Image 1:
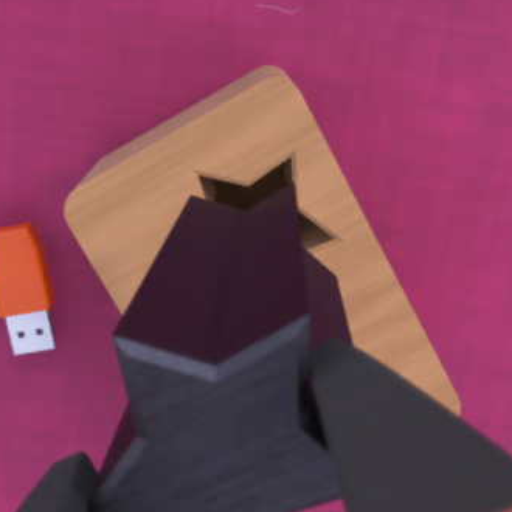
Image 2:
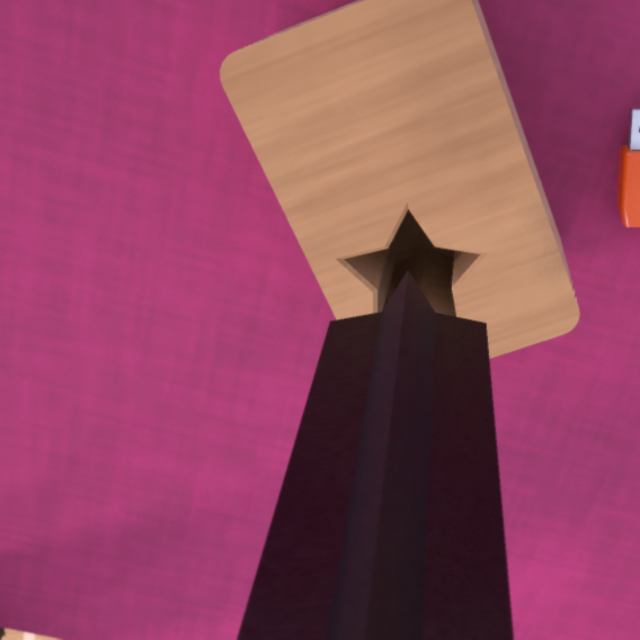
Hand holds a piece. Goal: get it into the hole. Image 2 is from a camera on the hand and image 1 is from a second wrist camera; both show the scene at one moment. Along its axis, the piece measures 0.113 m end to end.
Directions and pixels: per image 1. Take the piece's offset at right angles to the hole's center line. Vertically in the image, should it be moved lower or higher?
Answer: Lower

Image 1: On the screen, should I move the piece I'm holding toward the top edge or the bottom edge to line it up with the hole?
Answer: bottom

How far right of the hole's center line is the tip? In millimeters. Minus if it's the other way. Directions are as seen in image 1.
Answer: -1.7

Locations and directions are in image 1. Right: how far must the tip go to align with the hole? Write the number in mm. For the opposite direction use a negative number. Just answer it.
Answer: 1.7

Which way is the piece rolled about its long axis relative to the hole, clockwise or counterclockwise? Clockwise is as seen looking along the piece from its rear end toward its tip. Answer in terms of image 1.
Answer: clockwise

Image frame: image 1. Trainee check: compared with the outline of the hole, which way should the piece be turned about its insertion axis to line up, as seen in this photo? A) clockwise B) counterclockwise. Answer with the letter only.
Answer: B

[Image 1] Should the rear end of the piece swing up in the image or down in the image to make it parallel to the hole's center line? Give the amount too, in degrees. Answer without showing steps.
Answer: down, 1°

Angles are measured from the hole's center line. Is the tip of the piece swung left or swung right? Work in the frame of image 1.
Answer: It's swung right.

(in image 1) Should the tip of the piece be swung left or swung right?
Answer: It should be swung left.
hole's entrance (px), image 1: [256, 230]
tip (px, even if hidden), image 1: [251, 258]
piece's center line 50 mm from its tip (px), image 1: [243, 316]
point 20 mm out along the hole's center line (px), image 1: [258, 247]
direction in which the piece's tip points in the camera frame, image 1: [0.06, -0.30, 0.95]
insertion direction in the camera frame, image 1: [0.02, -0.33, 0.94]
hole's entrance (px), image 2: [413, 278]
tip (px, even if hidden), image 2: [409, 341]
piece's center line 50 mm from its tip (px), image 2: [395, 486]
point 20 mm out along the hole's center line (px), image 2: [406, 311]
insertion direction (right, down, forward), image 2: [-0.02, -0.41, 0.91]
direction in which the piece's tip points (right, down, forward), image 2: [-0.05, -0.44, 0.90]
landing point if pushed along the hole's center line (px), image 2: [419, 282]
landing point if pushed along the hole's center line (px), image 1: [248, 227]

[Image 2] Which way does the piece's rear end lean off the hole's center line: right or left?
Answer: right

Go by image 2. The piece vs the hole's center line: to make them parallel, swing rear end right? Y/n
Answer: no

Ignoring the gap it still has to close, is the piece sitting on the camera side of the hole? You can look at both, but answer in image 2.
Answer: No

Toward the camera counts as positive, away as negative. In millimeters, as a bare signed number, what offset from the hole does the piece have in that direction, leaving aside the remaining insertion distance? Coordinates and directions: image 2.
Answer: -0.6
